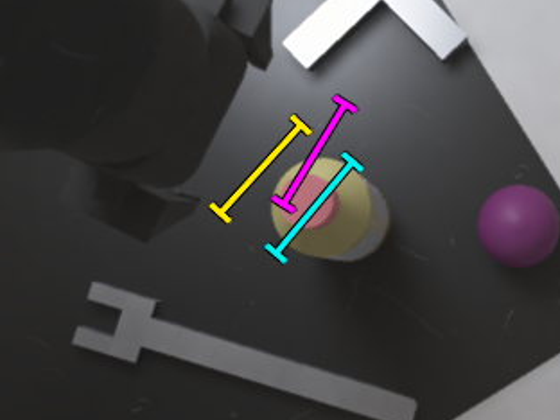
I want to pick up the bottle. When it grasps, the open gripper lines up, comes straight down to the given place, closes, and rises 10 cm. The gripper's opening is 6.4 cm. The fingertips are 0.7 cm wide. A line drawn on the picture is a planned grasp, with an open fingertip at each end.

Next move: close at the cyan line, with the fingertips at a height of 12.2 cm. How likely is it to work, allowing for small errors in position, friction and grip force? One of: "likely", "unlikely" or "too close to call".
likely
